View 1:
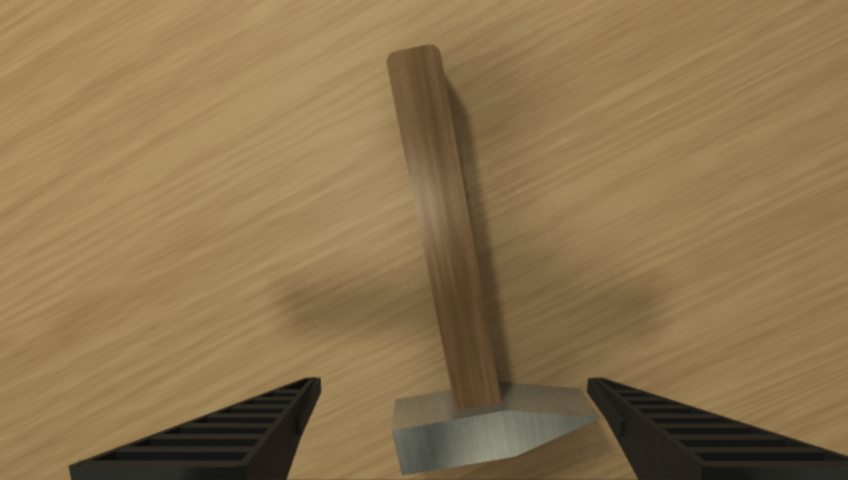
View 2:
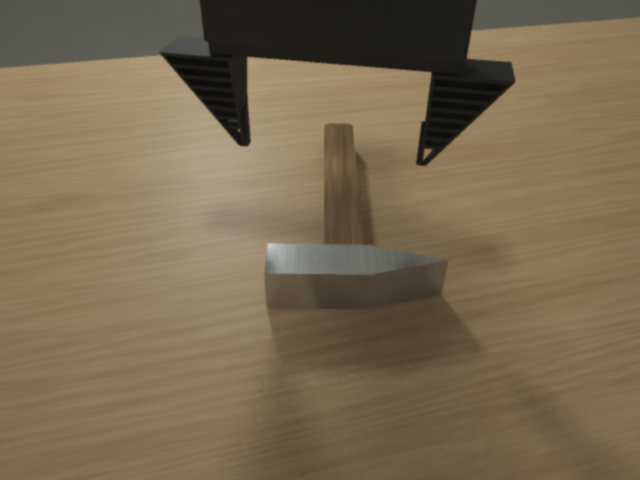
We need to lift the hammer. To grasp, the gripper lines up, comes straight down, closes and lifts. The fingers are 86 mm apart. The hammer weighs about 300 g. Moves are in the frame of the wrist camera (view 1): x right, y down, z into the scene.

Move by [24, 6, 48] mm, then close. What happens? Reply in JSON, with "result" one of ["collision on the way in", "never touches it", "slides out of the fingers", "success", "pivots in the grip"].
{"result": "success"}

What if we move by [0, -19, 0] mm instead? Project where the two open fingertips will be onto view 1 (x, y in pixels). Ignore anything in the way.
[321, 325] and [586, 326]
